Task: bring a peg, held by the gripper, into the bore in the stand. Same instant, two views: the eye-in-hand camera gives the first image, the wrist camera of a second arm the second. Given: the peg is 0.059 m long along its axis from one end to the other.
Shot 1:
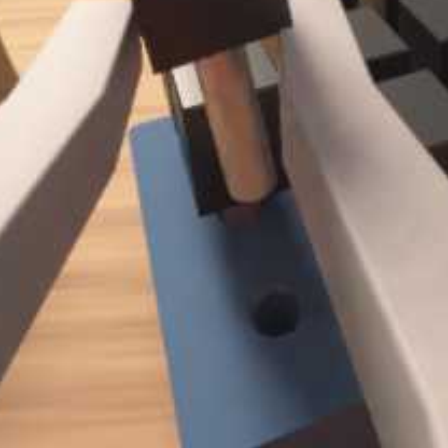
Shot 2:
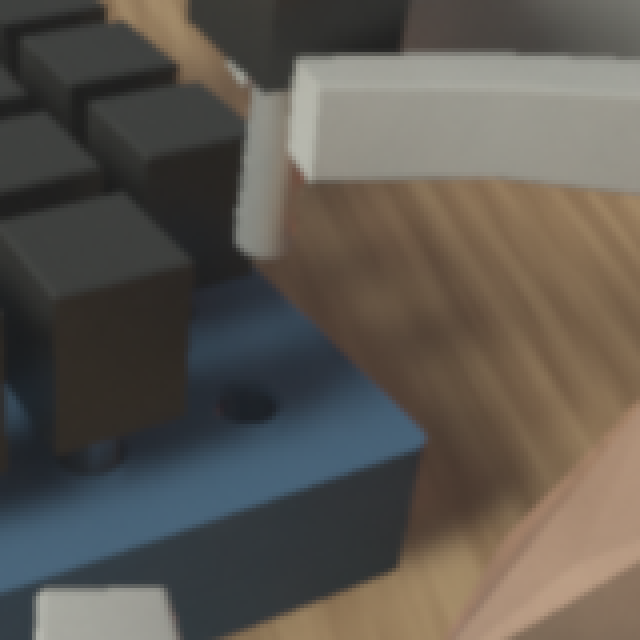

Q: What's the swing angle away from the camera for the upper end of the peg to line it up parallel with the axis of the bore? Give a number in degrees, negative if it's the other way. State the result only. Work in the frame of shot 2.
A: 6

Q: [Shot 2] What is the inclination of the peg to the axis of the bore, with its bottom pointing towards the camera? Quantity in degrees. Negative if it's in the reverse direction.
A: -6

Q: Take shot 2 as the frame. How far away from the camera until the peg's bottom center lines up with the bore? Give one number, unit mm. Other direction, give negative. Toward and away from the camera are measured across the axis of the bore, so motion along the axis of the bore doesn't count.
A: 2

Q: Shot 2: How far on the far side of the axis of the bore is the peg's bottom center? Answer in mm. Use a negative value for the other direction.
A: -2

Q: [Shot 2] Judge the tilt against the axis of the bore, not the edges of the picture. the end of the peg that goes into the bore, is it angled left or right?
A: left

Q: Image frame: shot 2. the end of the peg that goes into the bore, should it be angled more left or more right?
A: right

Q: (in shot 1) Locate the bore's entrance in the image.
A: [276, 310]

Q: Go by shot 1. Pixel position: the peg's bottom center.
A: [252, 182]

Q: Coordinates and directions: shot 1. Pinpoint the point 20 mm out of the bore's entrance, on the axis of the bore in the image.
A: [268, 230]

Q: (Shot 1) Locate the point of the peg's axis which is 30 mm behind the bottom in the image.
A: [214, 32]

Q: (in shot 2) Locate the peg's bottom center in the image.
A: [264, 240]

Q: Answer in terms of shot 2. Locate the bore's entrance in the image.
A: [247, 402]

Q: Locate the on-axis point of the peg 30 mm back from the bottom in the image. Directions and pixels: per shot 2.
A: [288, 58]

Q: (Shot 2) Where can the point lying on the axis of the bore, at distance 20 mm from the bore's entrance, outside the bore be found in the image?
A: [257, 296]

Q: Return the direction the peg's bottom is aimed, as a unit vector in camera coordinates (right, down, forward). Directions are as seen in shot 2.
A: [-0.09, 0.69, 0.71]

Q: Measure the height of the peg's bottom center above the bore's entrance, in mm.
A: 31 mm

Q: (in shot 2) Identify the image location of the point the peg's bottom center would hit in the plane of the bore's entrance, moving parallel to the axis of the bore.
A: [248, 409]

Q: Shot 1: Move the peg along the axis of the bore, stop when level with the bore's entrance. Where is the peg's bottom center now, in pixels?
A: [267, 309]
